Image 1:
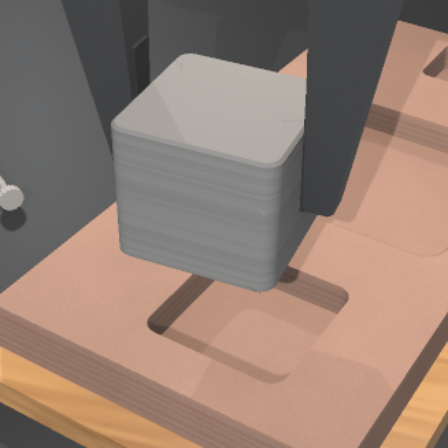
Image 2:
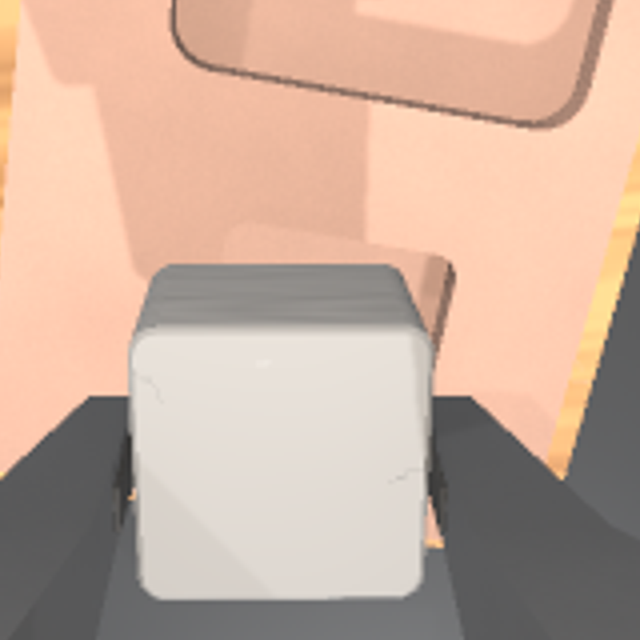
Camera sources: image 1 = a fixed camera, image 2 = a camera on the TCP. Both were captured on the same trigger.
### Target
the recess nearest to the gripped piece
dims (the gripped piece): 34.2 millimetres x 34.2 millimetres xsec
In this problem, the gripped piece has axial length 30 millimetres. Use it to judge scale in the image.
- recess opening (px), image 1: [250, 308]
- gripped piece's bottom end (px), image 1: [223, 228]
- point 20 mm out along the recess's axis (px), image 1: [251, 239]
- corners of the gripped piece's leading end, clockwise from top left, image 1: [186, 172], [320, 206], [267, 295], [118, 252]
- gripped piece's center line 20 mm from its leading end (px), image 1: [225, 149]
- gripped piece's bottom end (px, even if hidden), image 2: [277, 384]
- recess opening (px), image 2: [323, 349]
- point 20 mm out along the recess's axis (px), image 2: [328, 396]
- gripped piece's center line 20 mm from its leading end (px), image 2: [280, 438]
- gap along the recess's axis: 19 mm
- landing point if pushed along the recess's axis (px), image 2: [278, 339]
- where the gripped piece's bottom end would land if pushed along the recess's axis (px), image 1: [224, 296]

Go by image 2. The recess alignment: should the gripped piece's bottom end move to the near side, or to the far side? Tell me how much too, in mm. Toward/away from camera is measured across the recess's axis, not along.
2 mm to the far side

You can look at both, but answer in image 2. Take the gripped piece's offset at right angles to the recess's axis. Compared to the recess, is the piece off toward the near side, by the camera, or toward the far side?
Toward the near side, 2 mm.

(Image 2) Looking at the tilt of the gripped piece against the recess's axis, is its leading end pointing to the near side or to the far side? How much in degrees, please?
1° to the far side

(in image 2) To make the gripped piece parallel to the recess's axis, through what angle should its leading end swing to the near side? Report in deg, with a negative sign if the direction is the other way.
+1

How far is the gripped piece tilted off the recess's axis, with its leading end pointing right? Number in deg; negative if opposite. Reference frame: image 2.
-1

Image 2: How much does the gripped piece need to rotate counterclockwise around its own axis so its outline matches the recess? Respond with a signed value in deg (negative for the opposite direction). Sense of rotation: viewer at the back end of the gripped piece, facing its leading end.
-10

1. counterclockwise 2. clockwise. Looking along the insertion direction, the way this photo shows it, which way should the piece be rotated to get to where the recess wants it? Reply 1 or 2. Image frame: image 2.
2
